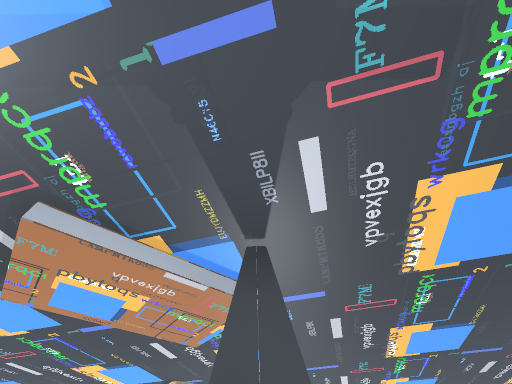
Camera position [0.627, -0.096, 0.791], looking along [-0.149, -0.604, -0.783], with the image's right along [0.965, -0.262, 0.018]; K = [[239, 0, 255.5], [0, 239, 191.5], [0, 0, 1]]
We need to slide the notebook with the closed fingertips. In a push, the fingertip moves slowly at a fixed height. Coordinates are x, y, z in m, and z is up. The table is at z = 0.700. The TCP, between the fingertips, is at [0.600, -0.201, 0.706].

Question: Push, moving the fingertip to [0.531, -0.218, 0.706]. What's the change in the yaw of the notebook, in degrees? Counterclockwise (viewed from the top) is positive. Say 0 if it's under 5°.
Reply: 0

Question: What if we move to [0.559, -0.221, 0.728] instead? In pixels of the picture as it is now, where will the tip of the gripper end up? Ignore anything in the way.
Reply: [195, 316]

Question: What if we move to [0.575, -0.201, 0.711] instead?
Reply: [213, 265]
